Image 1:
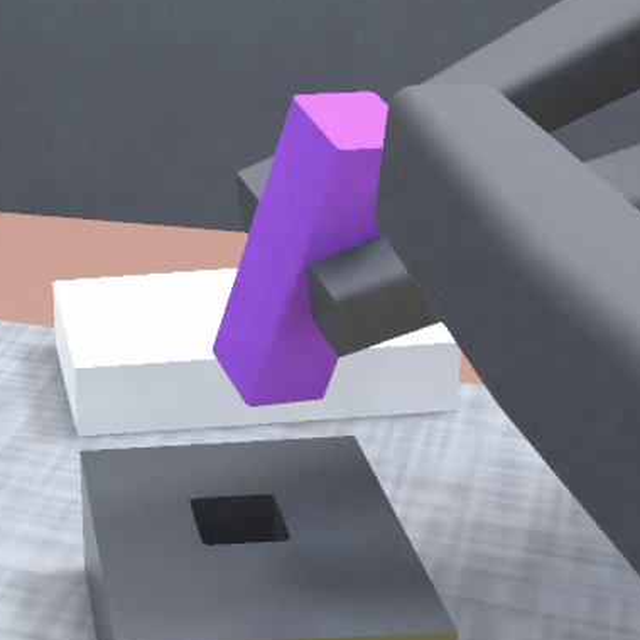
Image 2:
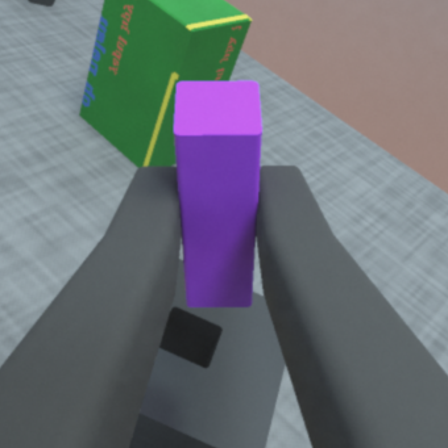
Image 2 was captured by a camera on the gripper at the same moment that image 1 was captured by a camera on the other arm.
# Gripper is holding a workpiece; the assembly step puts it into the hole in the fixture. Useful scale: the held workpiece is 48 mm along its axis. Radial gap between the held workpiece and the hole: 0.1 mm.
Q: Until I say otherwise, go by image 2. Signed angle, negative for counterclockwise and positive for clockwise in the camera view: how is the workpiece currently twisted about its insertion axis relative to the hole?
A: -18°
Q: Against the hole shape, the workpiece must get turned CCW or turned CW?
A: CW
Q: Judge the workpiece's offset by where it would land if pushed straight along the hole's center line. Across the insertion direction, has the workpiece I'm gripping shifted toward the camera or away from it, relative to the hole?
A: It has shifted toward the camera.
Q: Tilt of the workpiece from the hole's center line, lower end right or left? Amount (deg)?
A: Right, 15 degrees
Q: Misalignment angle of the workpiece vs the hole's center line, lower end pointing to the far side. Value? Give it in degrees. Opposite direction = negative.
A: 13
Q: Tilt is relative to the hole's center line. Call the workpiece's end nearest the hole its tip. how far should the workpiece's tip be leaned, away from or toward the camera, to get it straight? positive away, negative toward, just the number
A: -13°
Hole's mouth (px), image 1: [238, 519]
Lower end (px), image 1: [266, 372]
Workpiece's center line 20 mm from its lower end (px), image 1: [302, 273]
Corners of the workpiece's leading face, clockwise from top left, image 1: [209, 347], [284, 340], [326, 398], [247, 407]
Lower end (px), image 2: [219, 280]
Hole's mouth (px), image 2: [190, 336]
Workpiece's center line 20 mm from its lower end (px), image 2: [218, 219]
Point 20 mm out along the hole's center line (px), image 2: [214, 283]
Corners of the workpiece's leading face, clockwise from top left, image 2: [188, 255], [249, 255], [252, 307], [186, 307]
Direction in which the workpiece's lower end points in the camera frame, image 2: [0.00, 0.69, 0.72]
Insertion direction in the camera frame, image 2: [-0.31, 0.74, 0.60]
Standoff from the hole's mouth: 25.8 mm
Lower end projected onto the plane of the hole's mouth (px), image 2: [186, 350]
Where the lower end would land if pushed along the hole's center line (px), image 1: [266, 515]
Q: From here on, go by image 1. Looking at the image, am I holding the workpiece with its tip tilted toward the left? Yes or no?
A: Yes
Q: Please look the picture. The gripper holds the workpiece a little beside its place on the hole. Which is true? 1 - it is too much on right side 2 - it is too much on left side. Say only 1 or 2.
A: 1
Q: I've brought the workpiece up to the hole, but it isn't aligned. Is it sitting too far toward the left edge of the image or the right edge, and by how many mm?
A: The right edge, 4.4 mm
